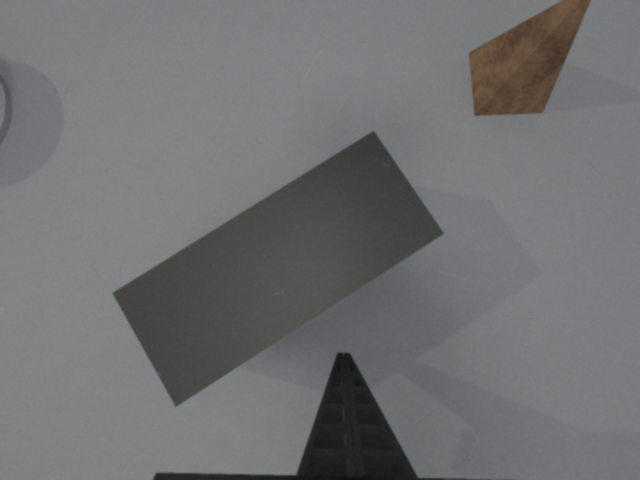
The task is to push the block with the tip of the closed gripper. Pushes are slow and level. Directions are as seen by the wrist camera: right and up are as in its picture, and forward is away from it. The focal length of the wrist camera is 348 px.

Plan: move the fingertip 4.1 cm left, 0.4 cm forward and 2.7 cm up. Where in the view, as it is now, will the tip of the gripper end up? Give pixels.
[264, 303]

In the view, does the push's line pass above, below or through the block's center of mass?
Below it

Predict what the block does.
It slides, and turns clockwise by about 15° (seen from above).
